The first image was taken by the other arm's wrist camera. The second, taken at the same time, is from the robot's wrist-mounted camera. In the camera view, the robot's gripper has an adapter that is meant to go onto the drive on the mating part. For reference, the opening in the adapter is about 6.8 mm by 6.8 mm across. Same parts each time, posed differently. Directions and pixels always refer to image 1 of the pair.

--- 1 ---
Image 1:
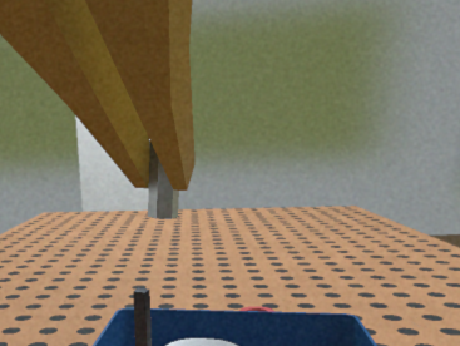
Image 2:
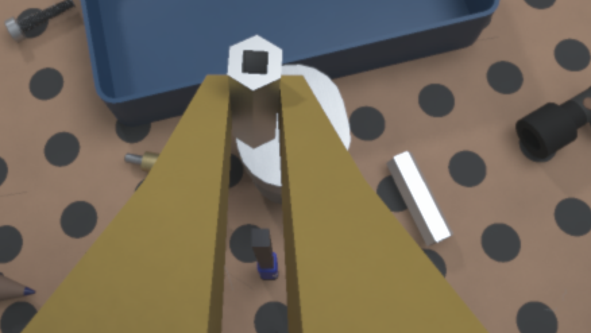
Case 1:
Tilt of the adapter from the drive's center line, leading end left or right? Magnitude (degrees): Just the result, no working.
3.4° left
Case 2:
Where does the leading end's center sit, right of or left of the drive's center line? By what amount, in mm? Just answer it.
11.6 mm right
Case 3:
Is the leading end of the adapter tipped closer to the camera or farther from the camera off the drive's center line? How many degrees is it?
1.5° closer
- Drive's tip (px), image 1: [141, 290]

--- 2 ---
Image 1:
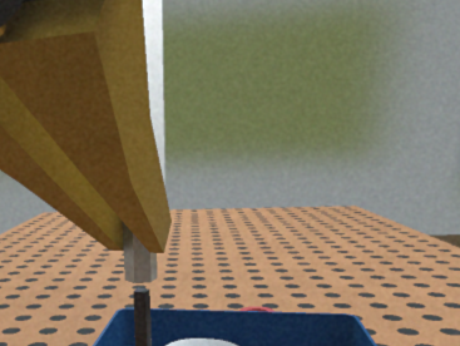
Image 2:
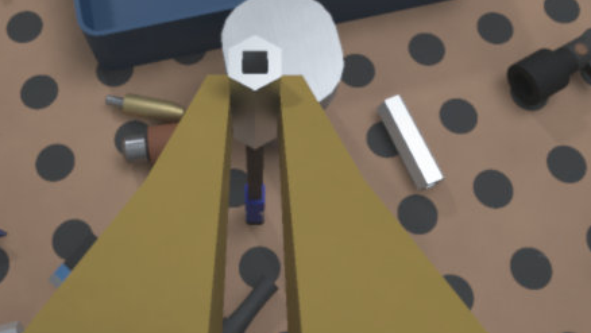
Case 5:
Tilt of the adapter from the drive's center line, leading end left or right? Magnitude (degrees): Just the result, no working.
0.0°
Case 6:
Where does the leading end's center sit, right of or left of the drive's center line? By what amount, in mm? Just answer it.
0.0 mm
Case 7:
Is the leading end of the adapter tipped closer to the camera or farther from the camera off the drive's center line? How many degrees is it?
0.0°
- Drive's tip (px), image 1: [141, 290]

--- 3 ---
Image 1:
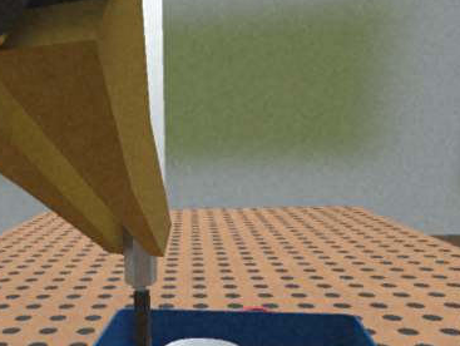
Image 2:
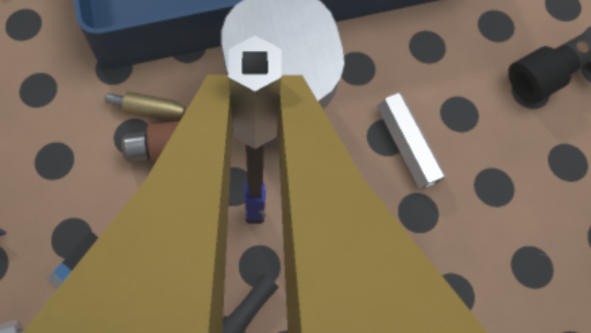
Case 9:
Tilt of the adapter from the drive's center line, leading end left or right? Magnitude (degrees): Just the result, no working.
0.1° right
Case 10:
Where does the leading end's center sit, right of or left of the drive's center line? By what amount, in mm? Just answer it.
0.0 mm
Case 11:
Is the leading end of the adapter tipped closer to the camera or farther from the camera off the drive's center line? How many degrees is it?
0.2° farther
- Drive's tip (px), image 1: [141, 290]

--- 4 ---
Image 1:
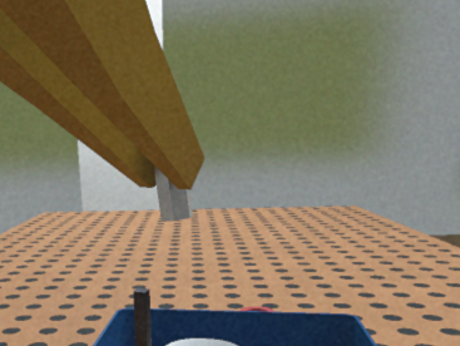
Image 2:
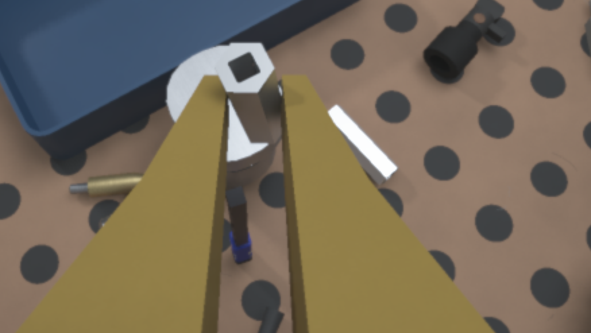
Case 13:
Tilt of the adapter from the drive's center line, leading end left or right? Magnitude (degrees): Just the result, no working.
6.9° right
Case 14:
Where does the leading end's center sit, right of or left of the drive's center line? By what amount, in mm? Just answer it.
17.7 mm right
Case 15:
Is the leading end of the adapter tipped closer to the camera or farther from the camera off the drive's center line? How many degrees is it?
2.4° closer
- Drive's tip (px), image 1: [141, 290]

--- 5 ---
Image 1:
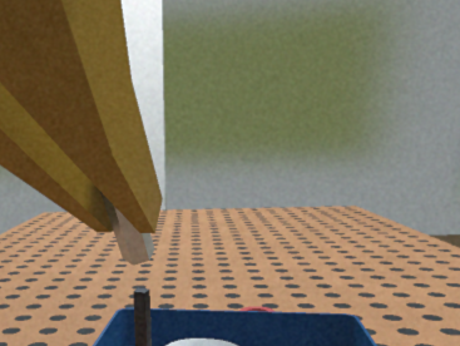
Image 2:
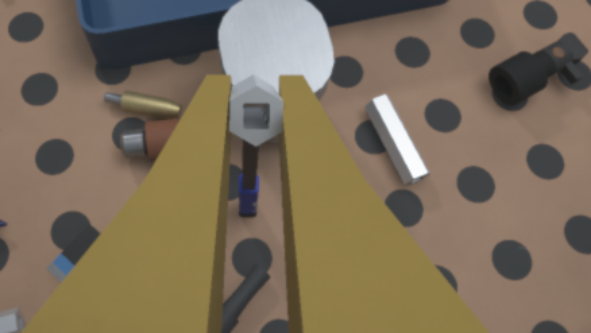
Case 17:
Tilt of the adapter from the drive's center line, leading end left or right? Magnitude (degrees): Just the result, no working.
11.6° right
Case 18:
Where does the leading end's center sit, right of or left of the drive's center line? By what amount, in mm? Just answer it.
0.6 mm left
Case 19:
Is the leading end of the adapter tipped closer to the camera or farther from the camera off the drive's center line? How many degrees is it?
27.4° farther
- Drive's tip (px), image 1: [141, 290]

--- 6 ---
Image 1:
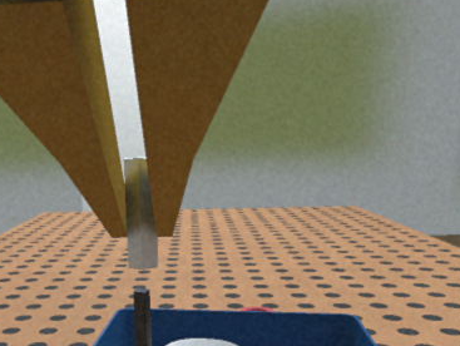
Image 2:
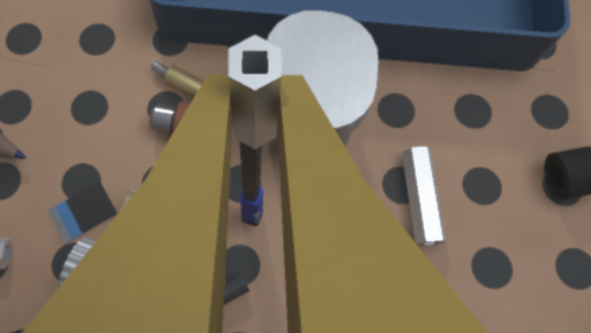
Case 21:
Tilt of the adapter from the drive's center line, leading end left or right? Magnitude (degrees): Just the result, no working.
0.0°
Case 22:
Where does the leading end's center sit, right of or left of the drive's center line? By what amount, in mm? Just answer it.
1.4 mm right
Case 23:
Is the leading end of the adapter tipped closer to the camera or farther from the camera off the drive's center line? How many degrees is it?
0.0°
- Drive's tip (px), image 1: [141, 290]
